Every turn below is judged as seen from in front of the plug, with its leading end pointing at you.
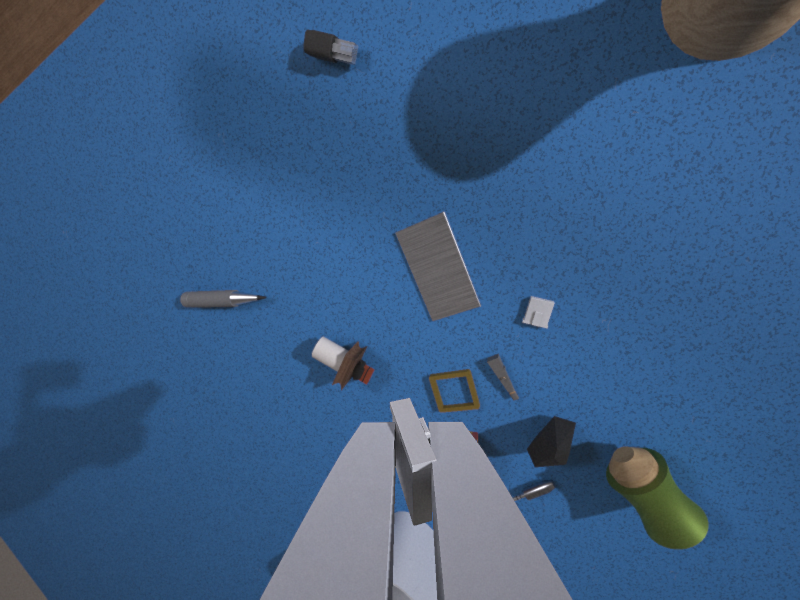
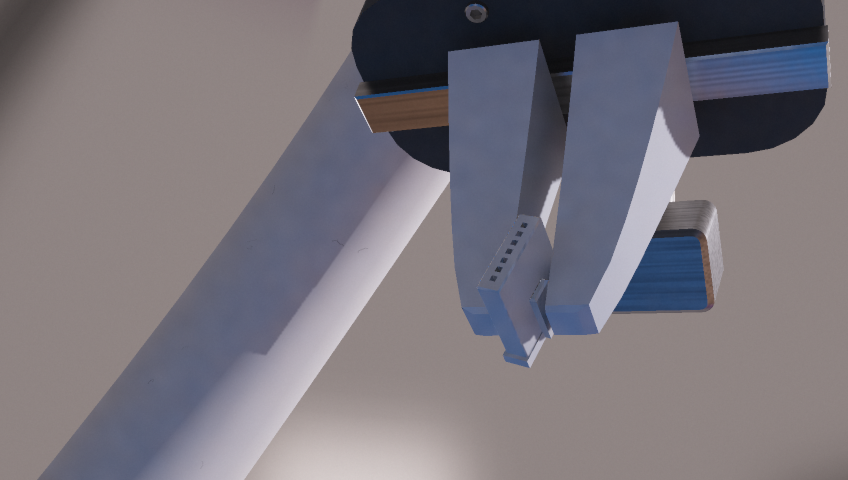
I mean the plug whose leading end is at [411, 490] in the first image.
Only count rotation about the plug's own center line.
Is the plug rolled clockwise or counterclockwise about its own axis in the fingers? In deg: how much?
Clockwise, 16°
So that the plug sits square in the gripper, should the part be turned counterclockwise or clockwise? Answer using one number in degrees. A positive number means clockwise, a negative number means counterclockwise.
-16
